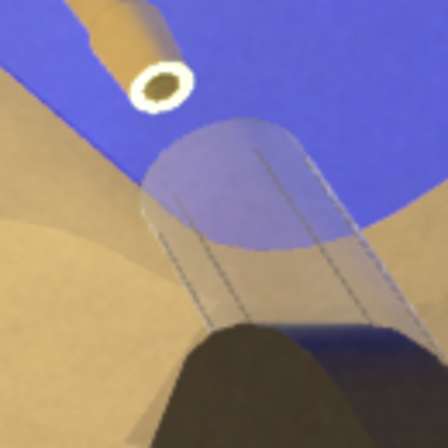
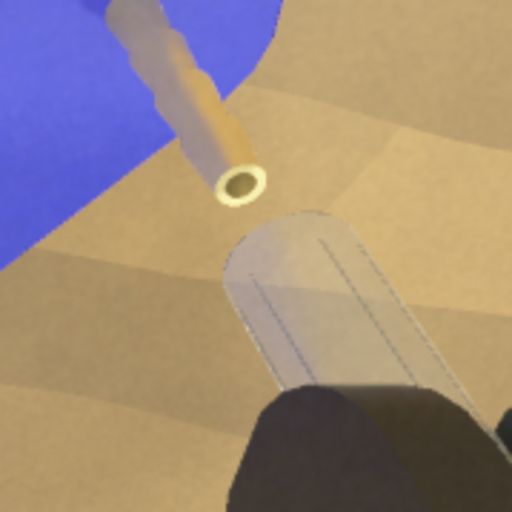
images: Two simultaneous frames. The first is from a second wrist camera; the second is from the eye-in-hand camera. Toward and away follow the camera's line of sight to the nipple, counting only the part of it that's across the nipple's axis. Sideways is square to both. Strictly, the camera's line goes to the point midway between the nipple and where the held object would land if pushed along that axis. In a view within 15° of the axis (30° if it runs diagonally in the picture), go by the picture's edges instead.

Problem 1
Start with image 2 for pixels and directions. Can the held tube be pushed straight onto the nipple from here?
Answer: Yes. It's lined up and straight, so guide it straight on.
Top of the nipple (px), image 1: (161, 87)
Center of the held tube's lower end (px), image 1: (219, 178)
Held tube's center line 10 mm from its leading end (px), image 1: (301, 309)
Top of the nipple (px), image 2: (240, 185)
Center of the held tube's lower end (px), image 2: (288, 261)
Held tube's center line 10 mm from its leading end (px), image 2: (356, 370)
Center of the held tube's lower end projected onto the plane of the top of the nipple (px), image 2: (240, 185)
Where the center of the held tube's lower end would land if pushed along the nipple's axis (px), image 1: (161, 87)
